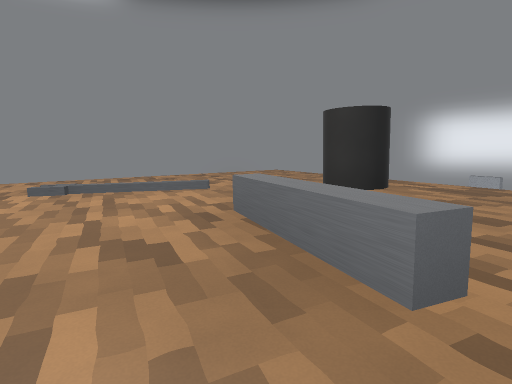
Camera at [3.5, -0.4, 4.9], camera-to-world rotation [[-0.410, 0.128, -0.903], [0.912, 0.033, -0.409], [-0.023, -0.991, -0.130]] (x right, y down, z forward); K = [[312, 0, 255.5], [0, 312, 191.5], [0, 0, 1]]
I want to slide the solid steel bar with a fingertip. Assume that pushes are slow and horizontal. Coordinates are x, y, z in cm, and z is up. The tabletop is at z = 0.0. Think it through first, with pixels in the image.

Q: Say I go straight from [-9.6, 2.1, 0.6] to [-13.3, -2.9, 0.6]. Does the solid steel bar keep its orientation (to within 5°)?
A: Center of mass: [299, 209]
Path: [466, 263] to [342, 229]
Looking along the push, its line passes 1.1 cm right of the center of mass.
The fingertip meets that side 81° from head-on, so it slides along it, and the force ends up near the center of mass.
Answer: Yes
